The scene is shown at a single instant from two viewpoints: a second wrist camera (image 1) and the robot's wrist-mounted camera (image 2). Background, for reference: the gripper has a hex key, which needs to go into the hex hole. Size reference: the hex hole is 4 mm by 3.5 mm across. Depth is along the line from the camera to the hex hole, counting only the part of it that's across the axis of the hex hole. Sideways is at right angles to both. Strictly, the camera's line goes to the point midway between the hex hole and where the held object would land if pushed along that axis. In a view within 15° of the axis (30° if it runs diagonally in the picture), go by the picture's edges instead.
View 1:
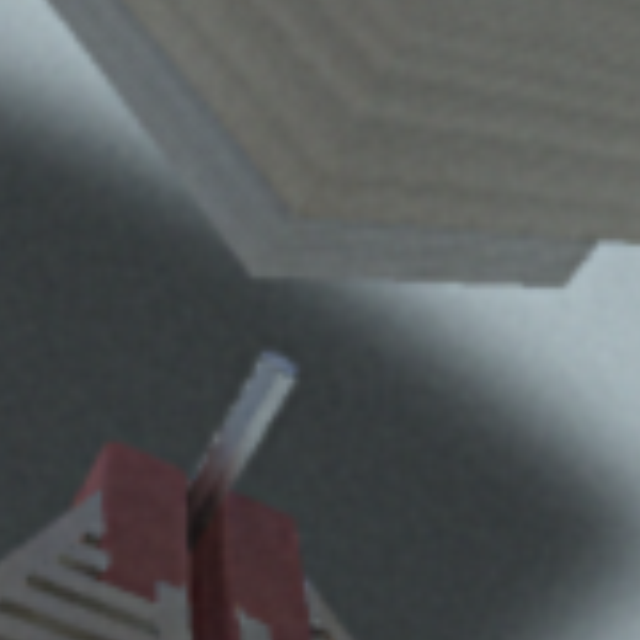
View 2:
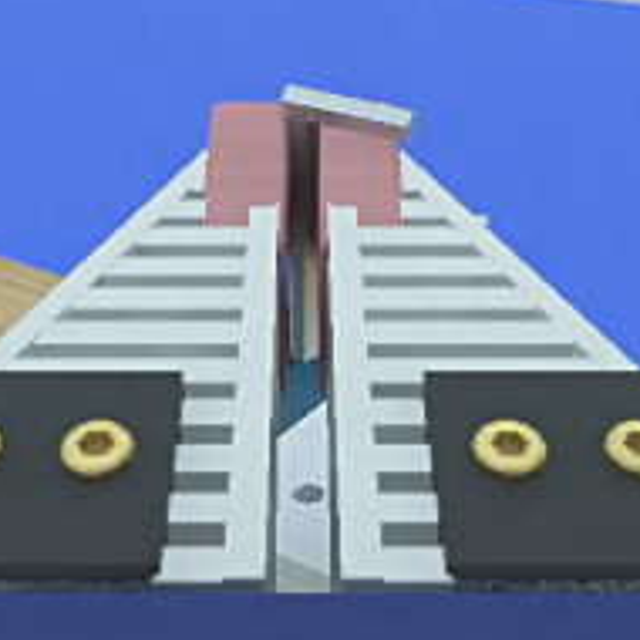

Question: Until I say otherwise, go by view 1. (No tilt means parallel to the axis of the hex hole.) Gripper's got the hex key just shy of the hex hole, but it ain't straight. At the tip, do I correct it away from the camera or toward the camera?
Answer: Toward
